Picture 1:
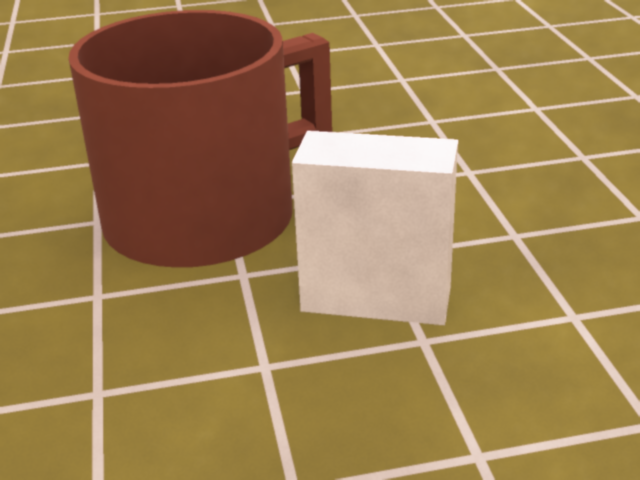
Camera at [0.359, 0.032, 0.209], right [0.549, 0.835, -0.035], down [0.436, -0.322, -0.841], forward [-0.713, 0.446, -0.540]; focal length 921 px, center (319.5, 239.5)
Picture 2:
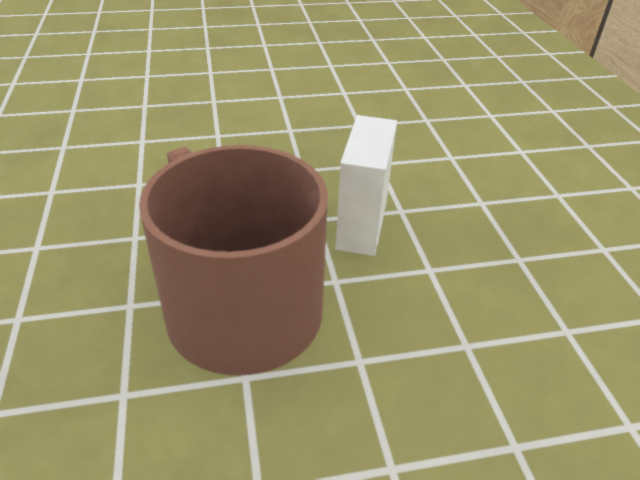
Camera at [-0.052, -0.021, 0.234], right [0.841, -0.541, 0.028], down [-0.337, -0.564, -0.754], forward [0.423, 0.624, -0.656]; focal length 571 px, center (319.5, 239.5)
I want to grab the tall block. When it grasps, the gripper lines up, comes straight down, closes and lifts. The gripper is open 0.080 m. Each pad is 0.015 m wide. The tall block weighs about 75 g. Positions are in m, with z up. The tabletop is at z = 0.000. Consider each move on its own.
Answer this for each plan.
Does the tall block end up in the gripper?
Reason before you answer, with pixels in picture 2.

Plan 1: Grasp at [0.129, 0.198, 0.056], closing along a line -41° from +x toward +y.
Open fingertips: [301, 145] and [439, 159]
Their height above the table: 0.056 m
Way in: clear.
The fingers overlap it by 0.007 m from their tips.
Width at the pads: 0.025 m
Once gripped, the pads press on it head-on.
Weight: about 75 g
Center of mass: [366, 185], 0.002 m horizontally from the middle of where it's gripped
The pads can hold that.
Answer: Yes

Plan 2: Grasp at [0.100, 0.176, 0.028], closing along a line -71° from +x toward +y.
Open fingertips: [294, 199] and [408, 257]
Their height above the table: 0.028 m
Way in: clear.
The fingers overlap it by 0.035 m from their tips.
They meet a corner or a slope.
That's too steep for friction to hold.
Answer: No

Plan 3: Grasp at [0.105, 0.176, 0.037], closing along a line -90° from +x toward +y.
Open fingertips: [318, 175] and [401, 252]
Their height above the table: 0.037 m
Way in: clear.
The fingers overlap it by 0.026 m from their tips.
They meet a corner or a slope.
That's too steep for friction to hold.
Answer: No

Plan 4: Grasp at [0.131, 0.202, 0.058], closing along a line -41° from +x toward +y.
Open fingertips: [302, 139] and [439, 152]
Their height above the table: 0.058 m
Way in: clear.
The fingers overlap it by 0.005 m from their tips.
Width at the pads: 0.025 m
Once gripped, the pads press on it head-on.
Weight: about 75 g
Center of mass: [366, 185], 0.002 m horizontally from the middle of where it's gripped
The pads can hold that.
Answer: Yes

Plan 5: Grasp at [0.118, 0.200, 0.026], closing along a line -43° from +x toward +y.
Open fingertips: [285, 190] and [415, 207]
Their height above the table: 0.026 m
Way in: clear.
The fingers overlap it by 0.037 m from their tips.
Width at the pads: 0.024 m
Once gripped, the pads press on it head-on.
Weight: about 75 g
Center of mass: [366, 185], 0.008 m horizontally from the middle of where it's gripped
The pads can hold that.
Answer: Yes

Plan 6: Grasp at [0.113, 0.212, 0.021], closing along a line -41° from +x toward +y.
Open fingertips: [268, 189] and [395, 203]
Their height above the table: 0.021 m
Way in: clear.
The fingers overlap it by 0.042 m from their tips.
Width at the pads: 0.023 m
Once gripped, the pads press on it head-on.
Weight: about 75 g
Center of mass: [366, 185], 0.001 m horizontally from the middle of where it's gripped
The pads can hold that.
Answer: Yes
